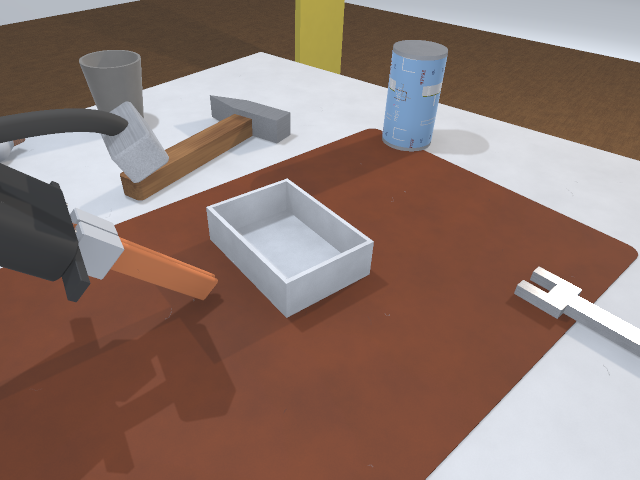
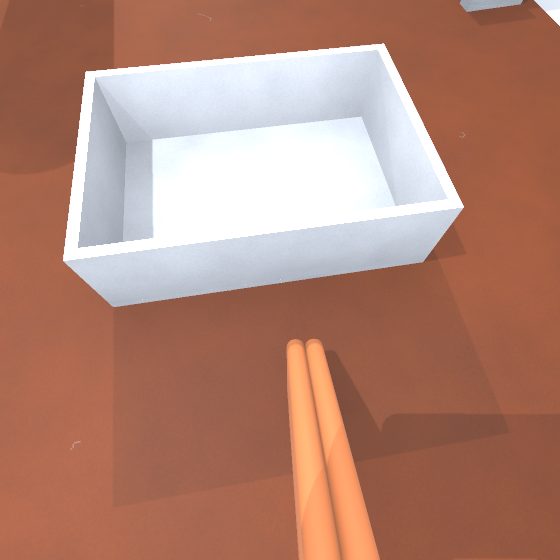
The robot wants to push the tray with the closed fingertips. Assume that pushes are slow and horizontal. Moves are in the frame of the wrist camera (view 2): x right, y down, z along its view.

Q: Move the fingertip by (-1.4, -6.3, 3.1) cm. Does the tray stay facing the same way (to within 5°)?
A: Yes
